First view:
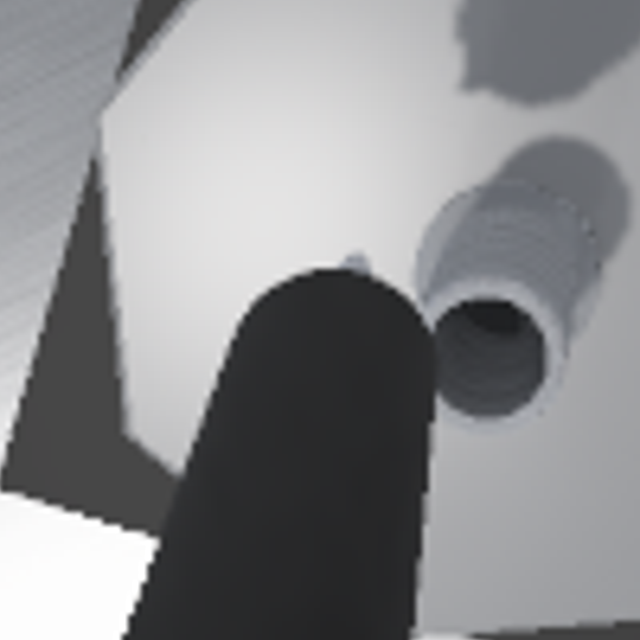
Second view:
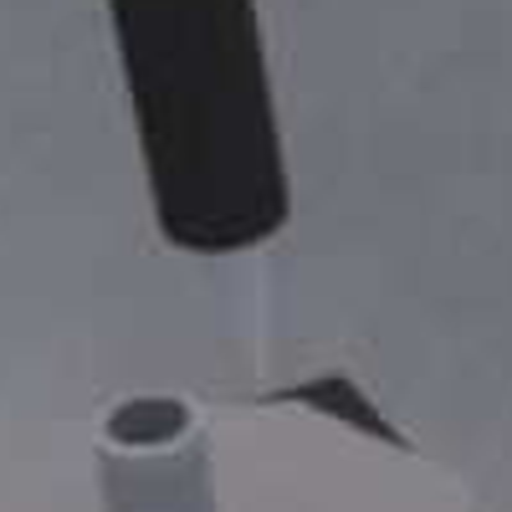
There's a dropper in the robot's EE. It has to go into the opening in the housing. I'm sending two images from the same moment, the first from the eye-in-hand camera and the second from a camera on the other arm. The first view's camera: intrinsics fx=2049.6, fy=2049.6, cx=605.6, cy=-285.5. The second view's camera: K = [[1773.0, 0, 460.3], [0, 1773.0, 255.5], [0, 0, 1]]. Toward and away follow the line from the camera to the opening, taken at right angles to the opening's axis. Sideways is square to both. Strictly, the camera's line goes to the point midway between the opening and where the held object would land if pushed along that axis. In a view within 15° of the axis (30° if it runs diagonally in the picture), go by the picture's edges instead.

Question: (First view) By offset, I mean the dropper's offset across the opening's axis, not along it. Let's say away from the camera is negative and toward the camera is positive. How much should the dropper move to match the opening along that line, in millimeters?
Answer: -5 mm

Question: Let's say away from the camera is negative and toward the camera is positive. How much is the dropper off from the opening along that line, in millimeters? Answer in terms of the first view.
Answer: +5 mm

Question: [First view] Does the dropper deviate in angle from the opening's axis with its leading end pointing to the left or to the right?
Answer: left

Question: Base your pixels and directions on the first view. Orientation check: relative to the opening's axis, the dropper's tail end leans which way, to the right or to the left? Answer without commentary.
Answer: right

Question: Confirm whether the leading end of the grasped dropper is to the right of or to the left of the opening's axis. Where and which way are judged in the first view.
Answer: left

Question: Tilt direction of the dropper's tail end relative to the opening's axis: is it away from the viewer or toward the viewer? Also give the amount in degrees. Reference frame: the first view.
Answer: away, 0.9 degrees

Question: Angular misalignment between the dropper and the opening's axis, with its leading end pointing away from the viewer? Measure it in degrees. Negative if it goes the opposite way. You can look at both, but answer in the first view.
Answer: -0.9
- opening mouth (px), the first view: (486, 358)
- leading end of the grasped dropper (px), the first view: (356, 263)
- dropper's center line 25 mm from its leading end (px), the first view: (327, 394)
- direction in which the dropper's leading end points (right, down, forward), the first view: [-0.04, -0.07, 1.00]
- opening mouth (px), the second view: (148, 420)
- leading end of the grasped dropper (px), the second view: (258, 374)
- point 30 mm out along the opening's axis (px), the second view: (115, 191)
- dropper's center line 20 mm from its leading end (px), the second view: (227, 224)
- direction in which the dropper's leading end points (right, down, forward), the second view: [0.11, 0.84, 0.53]
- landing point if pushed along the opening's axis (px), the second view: (262, 416)
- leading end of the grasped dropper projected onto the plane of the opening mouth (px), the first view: (367, 241)

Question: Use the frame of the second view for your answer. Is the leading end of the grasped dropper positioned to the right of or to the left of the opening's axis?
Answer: right
